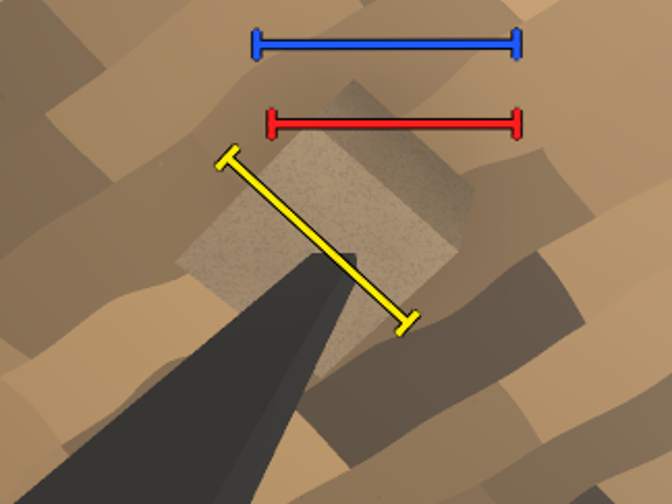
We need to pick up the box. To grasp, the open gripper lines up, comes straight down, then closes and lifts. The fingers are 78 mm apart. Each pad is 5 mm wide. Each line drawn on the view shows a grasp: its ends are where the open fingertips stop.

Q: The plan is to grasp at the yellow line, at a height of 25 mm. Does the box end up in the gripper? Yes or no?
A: Yes
